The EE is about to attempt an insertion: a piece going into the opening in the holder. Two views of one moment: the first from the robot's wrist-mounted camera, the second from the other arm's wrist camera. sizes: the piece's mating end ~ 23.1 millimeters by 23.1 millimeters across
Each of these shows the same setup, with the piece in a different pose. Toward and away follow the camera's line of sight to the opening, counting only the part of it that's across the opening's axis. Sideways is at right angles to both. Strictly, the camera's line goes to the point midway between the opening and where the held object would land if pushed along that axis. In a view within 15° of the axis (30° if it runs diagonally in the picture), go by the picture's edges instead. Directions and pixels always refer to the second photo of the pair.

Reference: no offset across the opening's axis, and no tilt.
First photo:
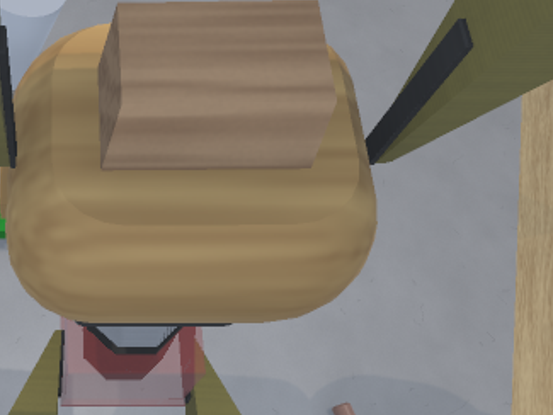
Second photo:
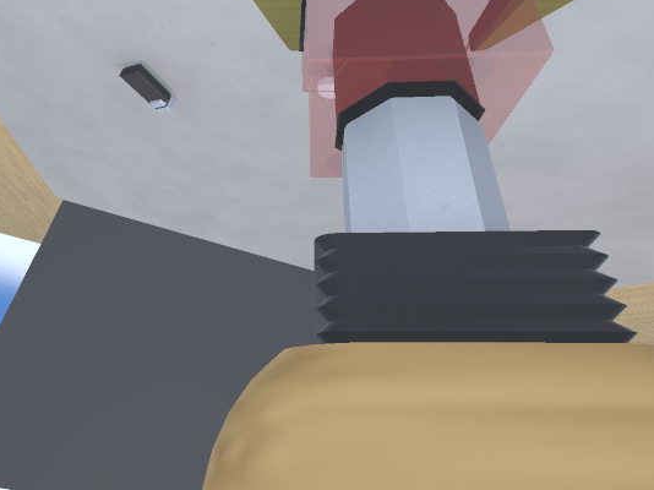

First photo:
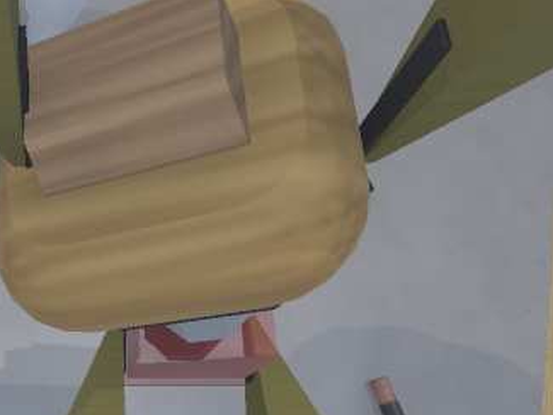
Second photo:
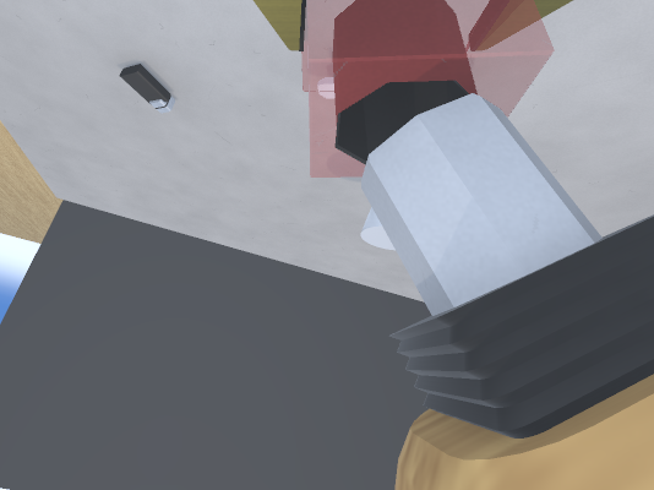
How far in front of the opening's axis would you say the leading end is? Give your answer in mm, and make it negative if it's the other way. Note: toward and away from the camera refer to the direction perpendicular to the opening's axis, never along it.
3.6
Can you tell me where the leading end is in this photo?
(423, 144)
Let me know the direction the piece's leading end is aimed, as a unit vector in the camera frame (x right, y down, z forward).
[-0.39, -0.84, 0.38]
